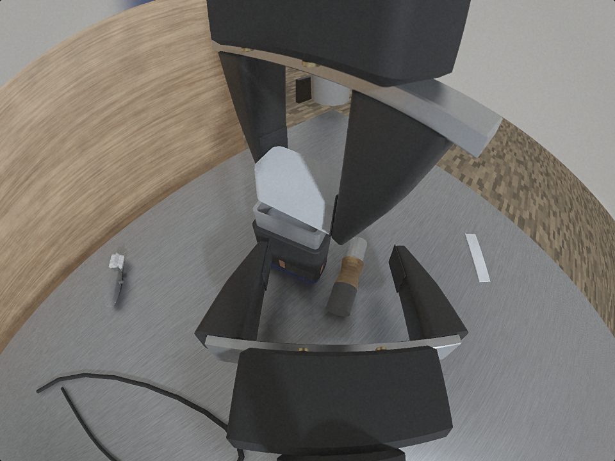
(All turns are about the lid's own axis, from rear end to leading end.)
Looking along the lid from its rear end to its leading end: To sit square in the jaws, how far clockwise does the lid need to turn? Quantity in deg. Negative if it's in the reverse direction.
22
